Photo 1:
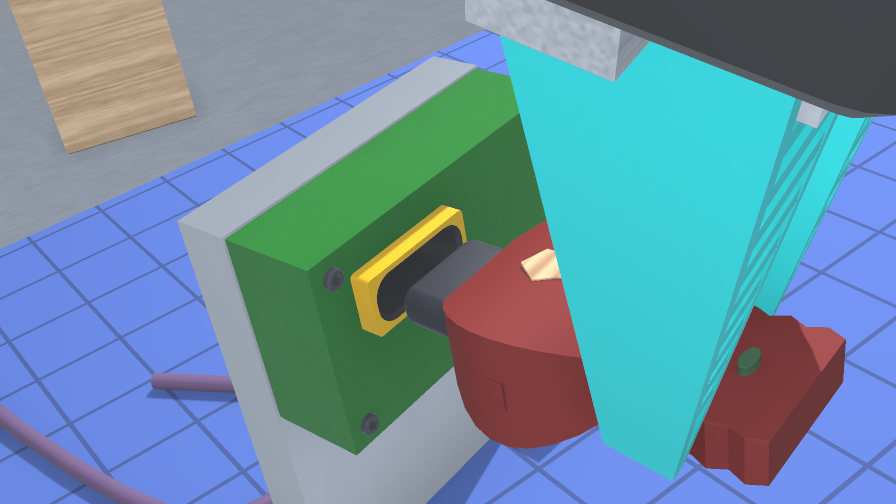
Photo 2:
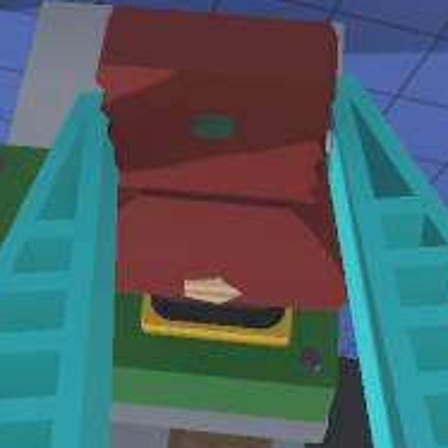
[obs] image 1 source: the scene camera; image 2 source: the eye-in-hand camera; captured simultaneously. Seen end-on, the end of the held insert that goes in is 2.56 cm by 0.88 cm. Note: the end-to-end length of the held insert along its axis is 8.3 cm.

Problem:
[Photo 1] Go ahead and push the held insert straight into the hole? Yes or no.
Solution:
Yes. It's lined up and straight, so push it straight in.
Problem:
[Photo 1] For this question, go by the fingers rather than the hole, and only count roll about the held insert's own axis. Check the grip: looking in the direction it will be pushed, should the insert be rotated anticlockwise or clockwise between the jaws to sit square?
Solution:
It should be rotated anticlockwise between the jaws.
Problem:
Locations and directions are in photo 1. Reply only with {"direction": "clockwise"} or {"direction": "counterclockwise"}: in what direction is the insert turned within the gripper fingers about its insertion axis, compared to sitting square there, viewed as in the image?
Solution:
{"direction": "clockwise"}
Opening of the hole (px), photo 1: (421, 272)
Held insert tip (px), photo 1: (442, 279)
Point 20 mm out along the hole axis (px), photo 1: (493, 297)
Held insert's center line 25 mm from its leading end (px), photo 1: (536, 313)
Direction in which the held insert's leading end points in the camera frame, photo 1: [-0.77, -0.26, 0.59]
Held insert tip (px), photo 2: (218, 286)
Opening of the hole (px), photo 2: (218, 298)
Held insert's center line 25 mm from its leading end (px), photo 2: (218, 232)
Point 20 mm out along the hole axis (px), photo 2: (218, 258)
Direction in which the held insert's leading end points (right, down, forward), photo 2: [0.01, 0.53, 0.85]
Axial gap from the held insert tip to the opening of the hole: 5.7 mm
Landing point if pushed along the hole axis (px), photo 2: (218, 297)
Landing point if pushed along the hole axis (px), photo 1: (422, 272)
